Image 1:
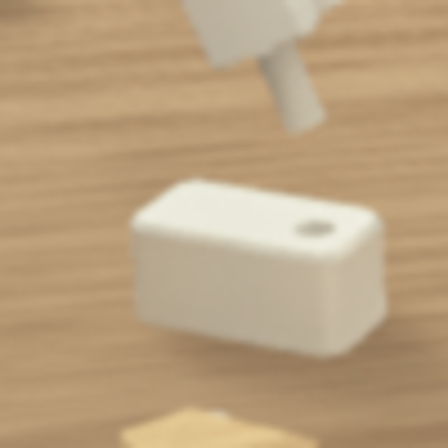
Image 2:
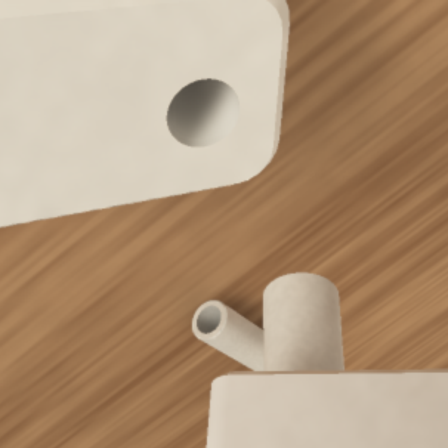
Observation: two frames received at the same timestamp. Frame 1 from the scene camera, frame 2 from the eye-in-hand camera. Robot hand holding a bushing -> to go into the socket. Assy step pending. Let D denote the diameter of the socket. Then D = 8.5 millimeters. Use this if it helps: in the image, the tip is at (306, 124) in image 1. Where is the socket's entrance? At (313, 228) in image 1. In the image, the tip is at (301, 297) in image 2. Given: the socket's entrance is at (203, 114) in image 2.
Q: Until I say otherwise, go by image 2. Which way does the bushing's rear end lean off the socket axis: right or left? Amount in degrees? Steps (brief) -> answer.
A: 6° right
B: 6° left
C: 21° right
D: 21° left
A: Tip at (301, 297)
10 mm back along its center line: (304, 378)
If it were straight, that would be at (341, 370)
The difference has a component of 36.3 px left
At about 10.13 px/mm, that's 36.3 / 10.13 = 3.6 mm
Its rear end leans asin(3.6 / 10) = 21° that way, so its tip points right
Final answer: D
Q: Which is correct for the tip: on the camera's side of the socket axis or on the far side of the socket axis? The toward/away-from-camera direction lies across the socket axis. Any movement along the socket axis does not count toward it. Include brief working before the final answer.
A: Image 2: tip at (301, 297), socket at (203, 114)
Image 1: tip at (306, 124), socket at (313, 228)
Let g be the gap along the axis, d the offset away from image 2's camera, and s the offset to the right in image 2
s ≈ -0.5 mm
In image 2 it looks 19.6 mm out along the axis: 0.64 g + 0.77 d = 19.6
In image 1 it looks 20.0 mm out along the axis: 0.92 g - 0.39 d - 0.02 s = 20.0
Solving: g = 24.0 mm, d = 5.5 mm
Final answer: far side
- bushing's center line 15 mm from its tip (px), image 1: (276, 53)
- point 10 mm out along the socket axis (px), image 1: (312, 181)
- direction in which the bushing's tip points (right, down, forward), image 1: [0.39, 0.91, 0.13]
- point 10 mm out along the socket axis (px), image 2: (236, 172)
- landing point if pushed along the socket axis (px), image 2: (219, 151)
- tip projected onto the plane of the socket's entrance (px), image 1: (310, 239)
